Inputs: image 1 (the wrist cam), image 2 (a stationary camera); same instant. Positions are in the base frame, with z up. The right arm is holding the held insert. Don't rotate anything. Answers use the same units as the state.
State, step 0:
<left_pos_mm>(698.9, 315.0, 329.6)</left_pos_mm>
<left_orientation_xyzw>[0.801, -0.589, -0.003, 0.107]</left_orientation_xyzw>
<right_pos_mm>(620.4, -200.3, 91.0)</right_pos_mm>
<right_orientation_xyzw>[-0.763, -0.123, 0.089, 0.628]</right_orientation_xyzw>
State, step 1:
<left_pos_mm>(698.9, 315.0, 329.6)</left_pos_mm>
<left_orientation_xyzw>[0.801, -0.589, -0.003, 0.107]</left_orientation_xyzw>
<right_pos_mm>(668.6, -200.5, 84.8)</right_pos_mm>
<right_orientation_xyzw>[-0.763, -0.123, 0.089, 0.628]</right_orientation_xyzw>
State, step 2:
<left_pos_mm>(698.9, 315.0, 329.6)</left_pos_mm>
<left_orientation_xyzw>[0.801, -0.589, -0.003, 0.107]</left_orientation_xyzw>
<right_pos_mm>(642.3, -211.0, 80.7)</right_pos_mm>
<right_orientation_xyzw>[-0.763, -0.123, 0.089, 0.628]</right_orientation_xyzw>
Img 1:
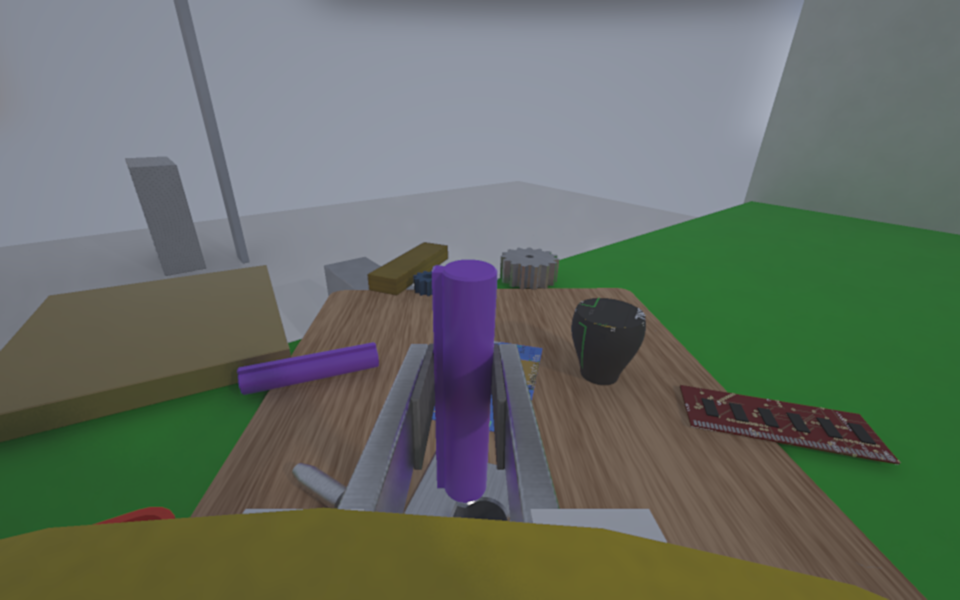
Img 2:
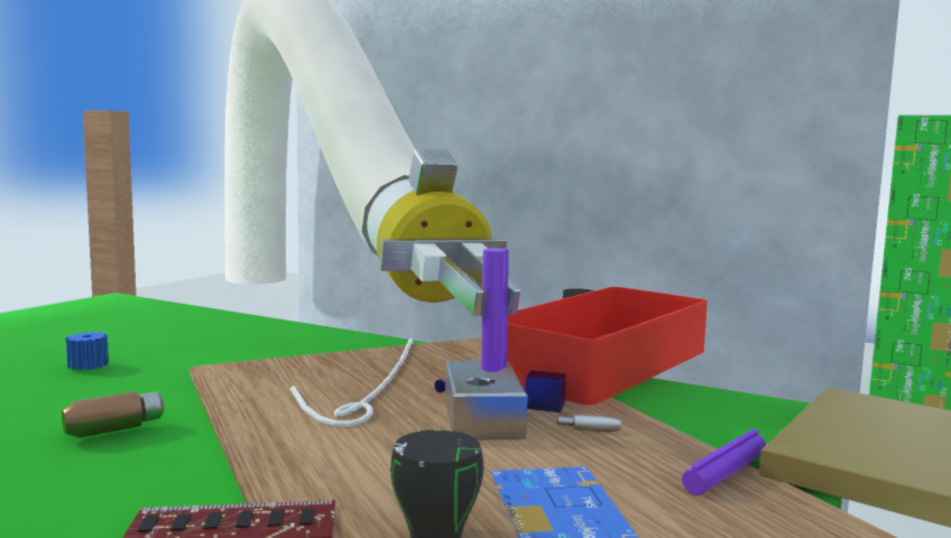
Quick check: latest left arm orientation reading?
[0.801, -0.589, -0.003, 0.107]

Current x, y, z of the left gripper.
(698.9, 315.0, 329.6)
